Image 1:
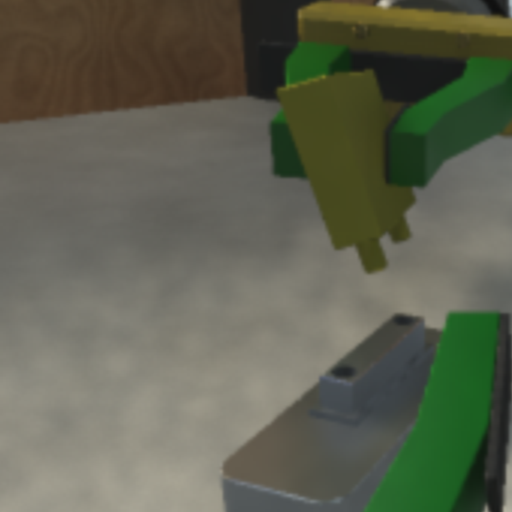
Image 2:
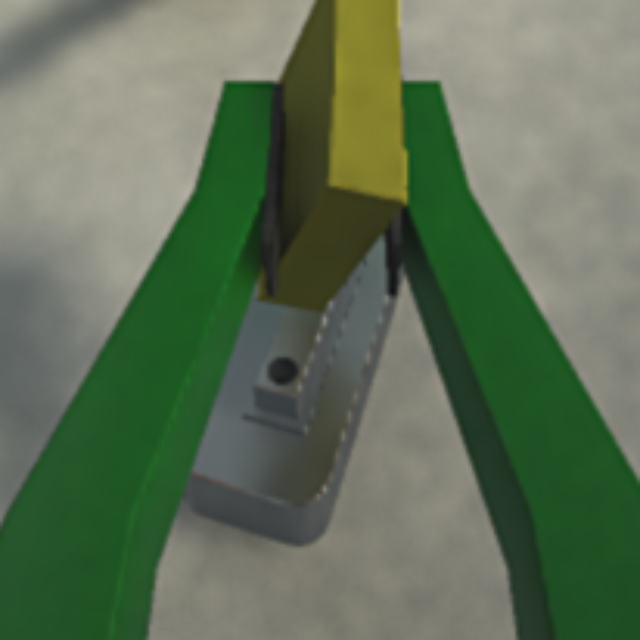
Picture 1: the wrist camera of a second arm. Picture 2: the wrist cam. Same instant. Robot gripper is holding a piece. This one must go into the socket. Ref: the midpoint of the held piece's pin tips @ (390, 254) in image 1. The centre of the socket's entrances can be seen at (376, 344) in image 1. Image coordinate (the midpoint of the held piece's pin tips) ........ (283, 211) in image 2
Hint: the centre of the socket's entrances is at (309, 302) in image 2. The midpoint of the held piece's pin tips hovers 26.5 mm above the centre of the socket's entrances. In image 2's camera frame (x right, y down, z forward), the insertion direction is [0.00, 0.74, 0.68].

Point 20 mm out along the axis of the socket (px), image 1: (374, 274)
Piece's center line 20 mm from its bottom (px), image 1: (363, 176)
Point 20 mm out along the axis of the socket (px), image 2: (307, 241)
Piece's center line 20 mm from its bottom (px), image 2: (318, 151)
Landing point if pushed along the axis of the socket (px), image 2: (288, 295)
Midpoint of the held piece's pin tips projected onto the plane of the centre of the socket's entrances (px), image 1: (391, 348)
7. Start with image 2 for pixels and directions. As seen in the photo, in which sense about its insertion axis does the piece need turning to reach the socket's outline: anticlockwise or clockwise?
clockwise
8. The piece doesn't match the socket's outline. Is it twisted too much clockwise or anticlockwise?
anticlockwise
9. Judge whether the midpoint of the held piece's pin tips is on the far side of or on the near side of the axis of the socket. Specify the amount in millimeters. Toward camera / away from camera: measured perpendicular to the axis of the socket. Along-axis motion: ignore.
2.1 mm to the far side
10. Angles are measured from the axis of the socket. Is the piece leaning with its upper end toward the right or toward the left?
Its upper end is leaning toward the right.
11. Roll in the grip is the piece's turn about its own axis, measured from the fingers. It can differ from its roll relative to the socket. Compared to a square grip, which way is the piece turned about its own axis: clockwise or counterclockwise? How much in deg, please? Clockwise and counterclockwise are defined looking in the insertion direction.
1.4° clockwise
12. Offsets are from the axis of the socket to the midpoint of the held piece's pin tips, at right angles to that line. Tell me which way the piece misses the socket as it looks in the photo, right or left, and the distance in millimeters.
Left, 4.3 millimeters
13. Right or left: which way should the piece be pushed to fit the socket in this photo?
It should be pushed to the right.
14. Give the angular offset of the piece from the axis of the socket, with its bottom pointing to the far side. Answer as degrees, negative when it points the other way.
9.6
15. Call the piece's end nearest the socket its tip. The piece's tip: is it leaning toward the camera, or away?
away
